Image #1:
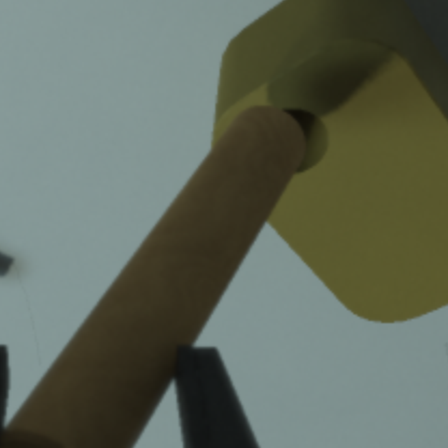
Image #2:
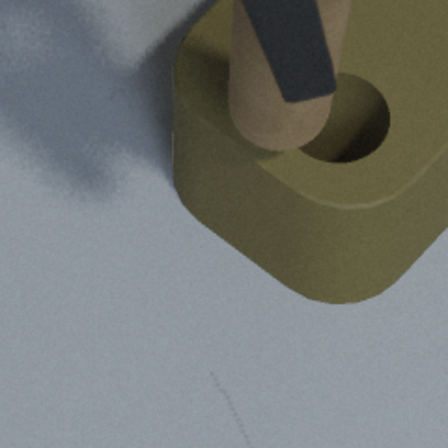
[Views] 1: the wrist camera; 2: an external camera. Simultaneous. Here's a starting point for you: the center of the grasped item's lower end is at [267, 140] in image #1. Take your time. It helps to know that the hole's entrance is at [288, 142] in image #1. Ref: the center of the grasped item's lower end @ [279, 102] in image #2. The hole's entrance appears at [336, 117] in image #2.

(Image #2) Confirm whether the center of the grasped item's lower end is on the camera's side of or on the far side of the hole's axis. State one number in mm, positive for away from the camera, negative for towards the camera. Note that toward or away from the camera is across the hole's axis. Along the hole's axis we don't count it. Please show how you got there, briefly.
Image #2: tip at [279, 102], hole at [336, 117]
Image #1: tip at [267, 140], hole at [288, 142]
Let g be the gap along the axis, d the offset away from image #2's camera, and s the offset to the right in image #2
s ≈ -8.0 mm
In image #2 it looks 1.2 mm out along the axis: 0.52 g + 0.86 d + 0.02 s = 1.2
In image #1 it looks -3.5 mm across the axis (right is positive): 0.93 d - 0.36 s = -3.5
Solving: g = 14.0 mm, d = -6.9 mm
Answer: -6.9
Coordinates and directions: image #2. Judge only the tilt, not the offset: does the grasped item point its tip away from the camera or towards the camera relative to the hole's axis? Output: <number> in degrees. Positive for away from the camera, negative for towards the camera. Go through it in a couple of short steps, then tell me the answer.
If it were straight, the grasped item would be seen about 31° from end-on
It's seen about 14° from end-on
Its back end leans 31 - 14 = 17° towards the camera, so its tip points away from the camera
Answer: 17
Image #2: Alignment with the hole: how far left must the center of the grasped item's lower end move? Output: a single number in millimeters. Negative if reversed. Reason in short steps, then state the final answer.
Tip at [279, 102], hole at [336, 117]
Gap along the axis ≈ 13.8 mm
Pushed straight in, it lands at [275, 154]
Its miss has a component of 57.7 px left
Scale that way ≈ 7.24 px/mm
Offset = 57.7 / 7.24 = 8.0 mm
Answer: -8.0
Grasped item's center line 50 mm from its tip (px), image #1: [149, 318]
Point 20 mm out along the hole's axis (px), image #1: [288, 208]
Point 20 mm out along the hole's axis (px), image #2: [345, 40]
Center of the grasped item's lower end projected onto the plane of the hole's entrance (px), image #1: [269, 97]
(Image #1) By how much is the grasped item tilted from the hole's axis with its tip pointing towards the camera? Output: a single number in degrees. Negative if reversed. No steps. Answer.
-5
